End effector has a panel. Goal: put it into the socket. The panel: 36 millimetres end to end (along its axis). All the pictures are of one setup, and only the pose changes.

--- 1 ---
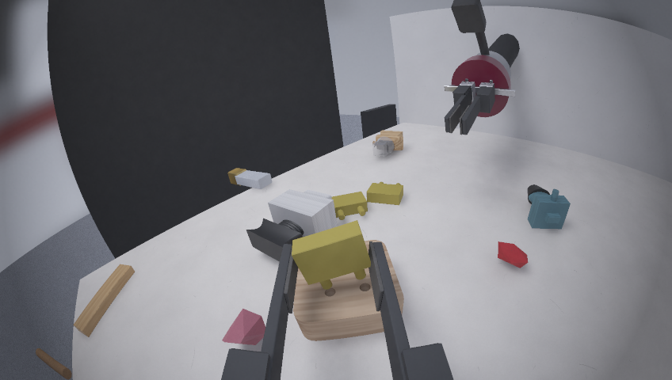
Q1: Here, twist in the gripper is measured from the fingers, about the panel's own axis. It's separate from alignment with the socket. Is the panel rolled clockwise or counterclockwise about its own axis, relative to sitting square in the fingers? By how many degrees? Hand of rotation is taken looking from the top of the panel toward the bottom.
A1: Counterclockwise, 5 degrees
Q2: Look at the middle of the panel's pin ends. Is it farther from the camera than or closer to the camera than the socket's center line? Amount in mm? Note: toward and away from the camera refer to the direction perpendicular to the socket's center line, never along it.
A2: Farther, 4 mm

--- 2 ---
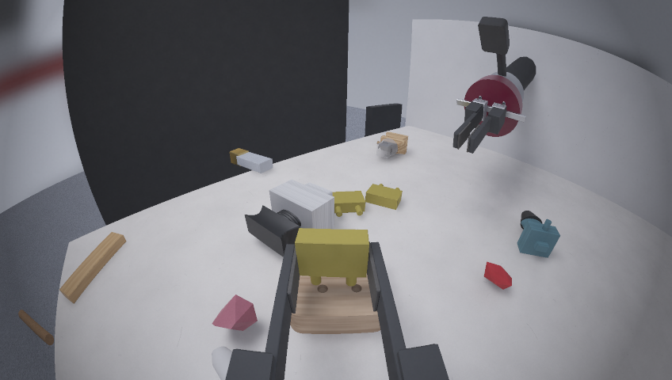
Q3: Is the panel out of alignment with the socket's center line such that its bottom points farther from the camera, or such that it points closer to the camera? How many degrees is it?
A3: Closer, 3 degrees
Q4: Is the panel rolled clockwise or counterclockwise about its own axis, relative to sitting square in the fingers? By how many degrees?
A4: Clockwise, 4 degrees
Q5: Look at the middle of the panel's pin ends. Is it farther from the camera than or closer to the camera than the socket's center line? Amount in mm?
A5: 0 mm

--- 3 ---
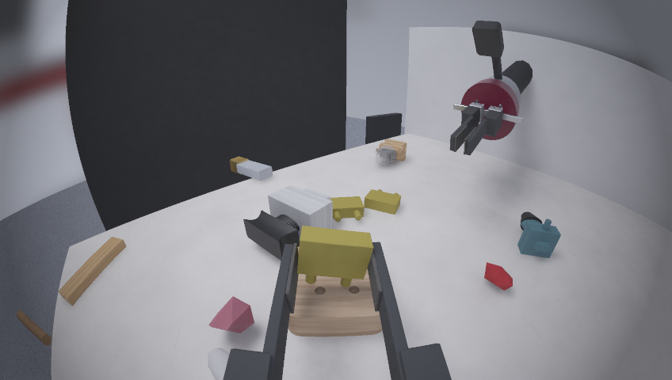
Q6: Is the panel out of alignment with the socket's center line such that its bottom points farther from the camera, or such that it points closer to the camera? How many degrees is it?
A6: 0 degrees
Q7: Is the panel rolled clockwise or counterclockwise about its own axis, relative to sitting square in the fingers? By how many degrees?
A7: 0 degrees
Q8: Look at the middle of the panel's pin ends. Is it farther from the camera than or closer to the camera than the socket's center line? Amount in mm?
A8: Farther, 1 mm

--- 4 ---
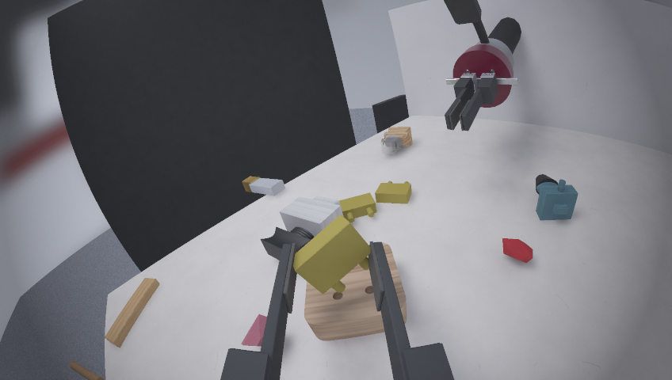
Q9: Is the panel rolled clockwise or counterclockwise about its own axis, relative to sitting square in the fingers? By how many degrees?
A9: Counterclockwise, 23 degrees

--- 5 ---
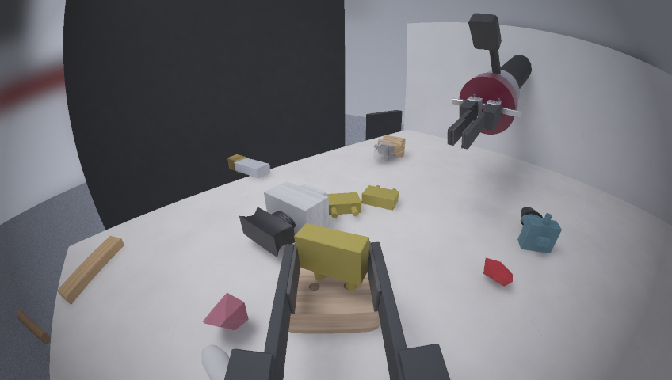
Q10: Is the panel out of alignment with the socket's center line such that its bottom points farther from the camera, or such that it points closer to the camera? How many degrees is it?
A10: Farther, 1 degree
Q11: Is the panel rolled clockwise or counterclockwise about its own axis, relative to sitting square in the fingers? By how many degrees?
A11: Clockwise, 26 degrees
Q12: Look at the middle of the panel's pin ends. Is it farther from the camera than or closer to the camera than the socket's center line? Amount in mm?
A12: Farther, 1 mm

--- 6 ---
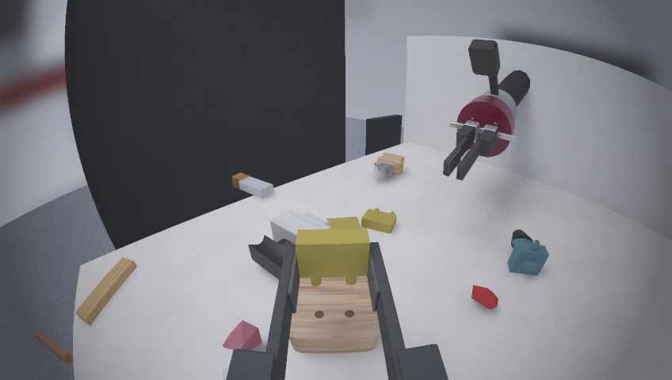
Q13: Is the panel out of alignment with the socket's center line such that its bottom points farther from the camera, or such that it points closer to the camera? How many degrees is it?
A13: 0 degrees
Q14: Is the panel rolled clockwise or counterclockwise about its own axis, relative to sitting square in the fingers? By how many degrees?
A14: 0 degrees
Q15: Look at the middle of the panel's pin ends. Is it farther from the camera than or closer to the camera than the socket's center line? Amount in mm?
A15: 0 mm

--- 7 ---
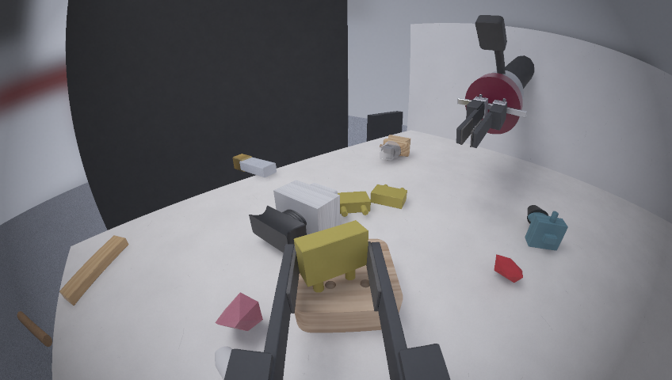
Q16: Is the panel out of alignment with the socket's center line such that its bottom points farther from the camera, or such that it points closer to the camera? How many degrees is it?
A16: Closer, 3 degrees
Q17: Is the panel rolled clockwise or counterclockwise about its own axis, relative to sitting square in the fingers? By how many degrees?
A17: Counterclockwise, 25 degrees
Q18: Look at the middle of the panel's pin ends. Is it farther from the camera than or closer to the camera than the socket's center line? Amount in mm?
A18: 0 mm

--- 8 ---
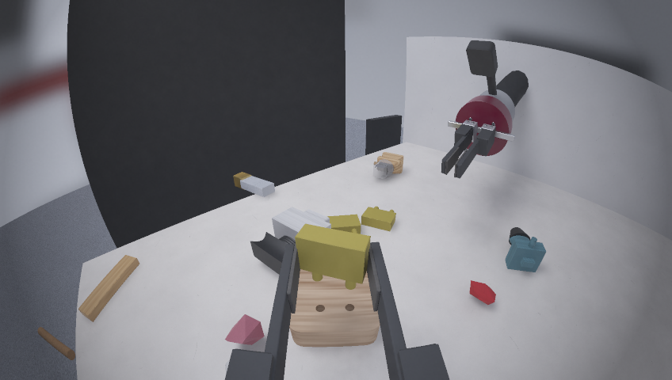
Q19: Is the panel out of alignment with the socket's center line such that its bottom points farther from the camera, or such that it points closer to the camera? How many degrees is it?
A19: Farther, 1 degree
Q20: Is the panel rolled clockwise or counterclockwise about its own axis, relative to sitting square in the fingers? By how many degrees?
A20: Clockwise, 20 degrees
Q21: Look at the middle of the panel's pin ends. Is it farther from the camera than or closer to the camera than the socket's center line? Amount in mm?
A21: Closer, 5 mm
